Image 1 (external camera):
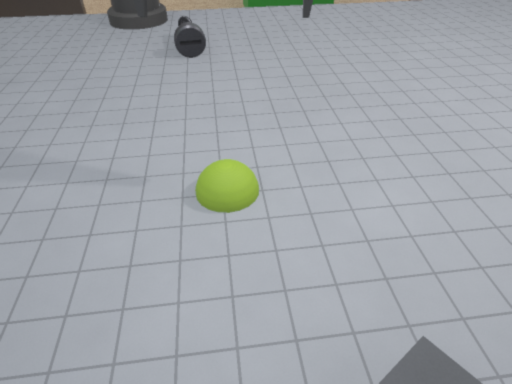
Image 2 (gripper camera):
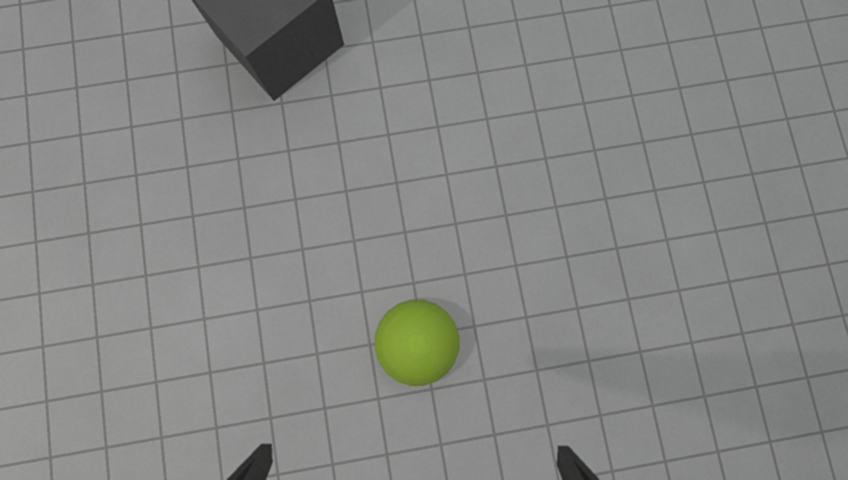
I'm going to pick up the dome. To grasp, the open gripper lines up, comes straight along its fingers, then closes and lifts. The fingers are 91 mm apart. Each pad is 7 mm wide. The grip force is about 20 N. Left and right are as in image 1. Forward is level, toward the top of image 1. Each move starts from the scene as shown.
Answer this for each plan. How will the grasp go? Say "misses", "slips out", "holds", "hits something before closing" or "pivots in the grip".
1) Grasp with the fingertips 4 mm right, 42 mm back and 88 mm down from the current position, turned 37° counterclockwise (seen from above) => slips out
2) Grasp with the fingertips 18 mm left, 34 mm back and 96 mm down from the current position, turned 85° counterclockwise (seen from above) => slips out
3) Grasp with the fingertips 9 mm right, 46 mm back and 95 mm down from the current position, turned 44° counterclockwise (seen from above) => slips out
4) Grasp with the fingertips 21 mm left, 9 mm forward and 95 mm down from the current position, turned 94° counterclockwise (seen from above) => hits something before closing
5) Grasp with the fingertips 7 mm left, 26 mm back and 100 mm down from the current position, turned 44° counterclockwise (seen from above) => holds
